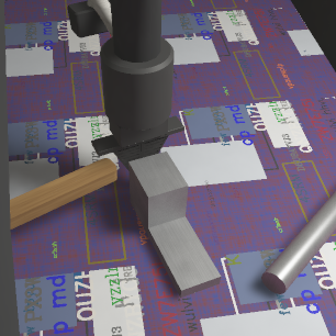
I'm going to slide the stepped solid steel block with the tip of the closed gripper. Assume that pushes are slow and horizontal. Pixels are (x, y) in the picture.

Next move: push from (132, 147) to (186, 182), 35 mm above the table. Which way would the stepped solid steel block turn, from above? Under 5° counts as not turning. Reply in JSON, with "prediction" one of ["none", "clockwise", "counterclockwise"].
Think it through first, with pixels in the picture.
In the picture, it goes mostly right.
The center of mass is at (163, 209). Projected to the push's height, it's at (164, 201).
The push's line passes above the center of mass.
Pushing right, above the center of mass, turns it clockwise.
Answer: {"prediction": "clockwise"}
